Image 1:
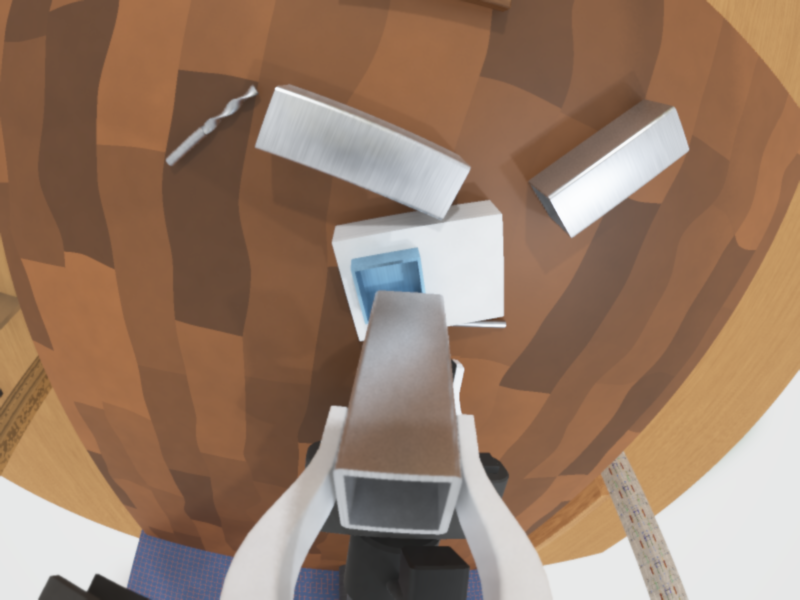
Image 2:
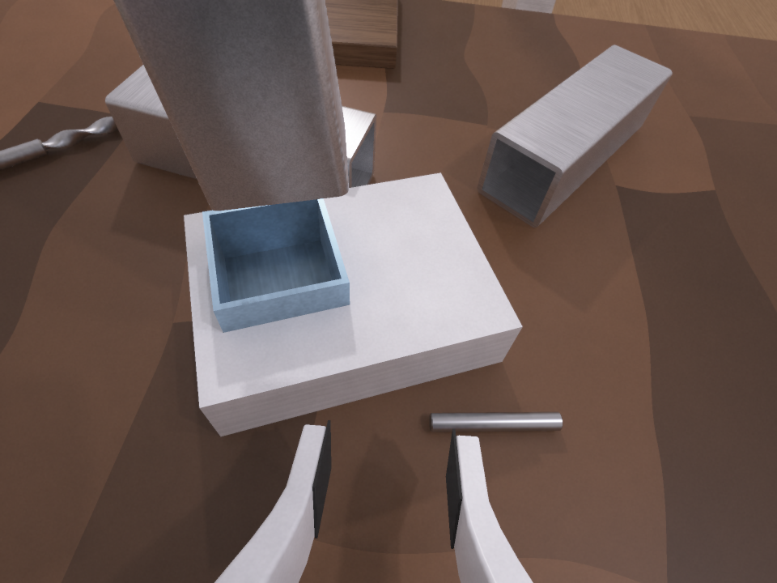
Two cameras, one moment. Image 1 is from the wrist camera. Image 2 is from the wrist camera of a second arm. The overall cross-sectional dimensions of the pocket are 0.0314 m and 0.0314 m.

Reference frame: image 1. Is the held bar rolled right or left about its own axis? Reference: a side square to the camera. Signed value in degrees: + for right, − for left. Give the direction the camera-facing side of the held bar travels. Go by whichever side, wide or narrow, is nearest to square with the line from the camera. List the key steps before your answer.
Across its tip, its midline runs from (374, 319) to (441, 324)
Square to the camera, that would run from (374, 319) to (441, 324)
So it's rolled about 0°
Final answer: 0
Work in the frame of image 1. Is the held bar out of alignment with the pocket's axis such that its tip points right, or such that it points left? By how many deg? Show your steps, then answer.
Tip at (408, 322)
50 mm back along its center line: (403, 396)
If it were straight, that would be at (420, 407)
The difference has a component of 15.8 px left
At about 2.91 px/mm, that's 15.8 / 2.91 = 5.4 mm
Its back end leans asin(5.4 / 50) = 6° that way, so its tip points right
Final answer: right, 6 degrees
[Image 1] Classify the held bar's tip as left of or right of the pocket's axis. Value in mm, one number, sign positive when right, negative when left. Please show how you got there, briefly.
Tip at (408, 322), pocket at (391, 292)
Gap along the axis ≈ 27.5 mm
Pushed straight in, it lands at (403, 289)
Its miss has a component of 12.2 px right
Scale that way ≈ 1.95 px/mm
Offset = 12.2 / 1.95 = 6.3 mm
Final answer: 6.3
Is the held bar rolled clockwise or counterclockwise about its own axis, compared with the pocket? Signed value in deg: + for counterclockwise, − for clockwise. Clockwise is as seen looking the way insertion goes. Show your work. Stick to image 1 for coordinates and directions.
Across its tip, its midline runs from (374, 319) to (441, 324)
Matched to the pocket, that would run from (375, 325) to (441, 318)
So it's rolled about 12° clockwise
Final answer: -12
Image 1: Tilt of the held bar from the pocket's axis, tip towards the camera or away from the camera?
away
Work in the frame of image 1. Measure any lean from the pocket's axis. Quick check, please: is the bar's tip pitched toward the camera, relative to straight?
No
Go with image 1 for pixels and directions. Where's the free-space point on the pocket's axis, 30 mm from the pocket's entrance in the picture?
(394, 328)
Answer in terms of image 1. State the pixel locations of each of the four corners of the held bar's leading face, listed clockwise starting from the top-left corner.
(375, 290), (444, 294), (437, 351), (374, 347)
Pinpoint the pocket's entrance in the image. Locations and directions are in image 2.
(272, 245)
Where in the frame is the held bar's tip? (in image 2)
(282, 162)
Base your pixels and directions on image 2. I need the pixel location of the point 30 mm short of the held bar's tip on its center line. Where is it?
(242, 24)
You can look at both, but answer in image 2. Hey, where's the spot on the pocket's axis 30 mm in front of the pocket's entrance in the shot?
(253, 159)
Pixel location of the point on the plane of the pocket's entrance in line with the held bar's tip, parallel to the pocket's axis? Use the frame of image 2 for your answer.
(295, 240)
